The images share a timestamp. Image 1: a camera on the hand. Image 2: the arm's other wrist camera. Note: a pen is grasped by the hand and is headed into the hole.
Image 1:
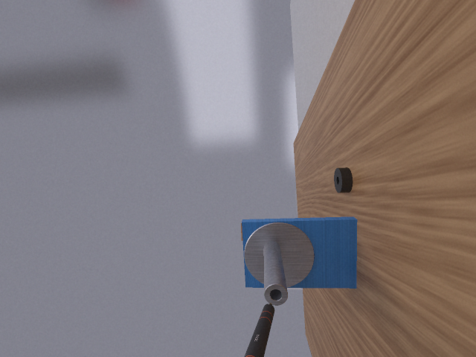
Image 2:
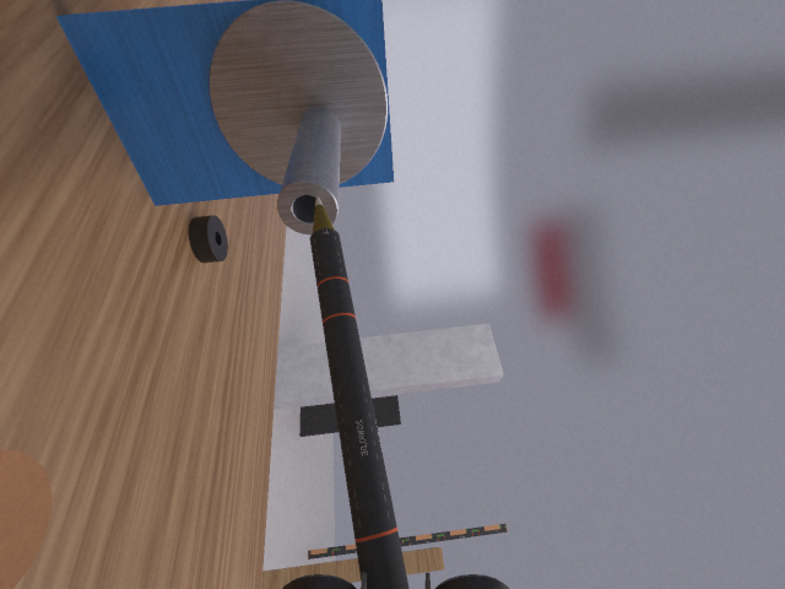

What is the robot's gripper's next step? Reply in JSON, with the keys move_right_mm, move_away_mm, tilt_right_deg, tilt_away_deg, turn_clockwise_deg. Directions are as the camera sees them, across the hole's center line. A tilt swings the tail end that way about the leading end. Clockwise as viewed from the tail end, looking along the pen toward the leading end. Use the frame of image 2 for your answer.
{"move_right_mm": -2.2, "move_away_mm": 5.9, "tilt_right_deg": -13, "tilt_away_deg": -18, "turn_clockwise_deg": 0}
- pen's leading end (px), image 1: (271, 303)
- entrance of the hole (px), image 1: (275, 295)
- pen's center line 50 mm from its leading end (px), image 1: (262, 331)
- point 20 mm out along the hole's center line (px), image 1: (277, 314)
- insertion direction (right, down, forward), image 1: [0.10, -0.14, 0.99]
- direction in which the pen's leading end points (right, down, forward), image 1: [0.23, 0.22, 0.95]
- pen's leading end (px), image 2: (317, 197)
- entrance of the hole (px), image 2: (308, 209)
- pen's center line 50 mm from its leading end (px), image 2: (346, 361)
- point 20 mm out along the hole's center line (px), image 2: (302, 246)
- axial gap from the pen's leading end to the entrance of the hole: 0.27 cm
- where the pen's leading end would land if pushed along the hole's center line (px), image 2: (318, 193)
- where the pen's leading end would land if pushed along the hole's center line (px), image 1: (270, 300)
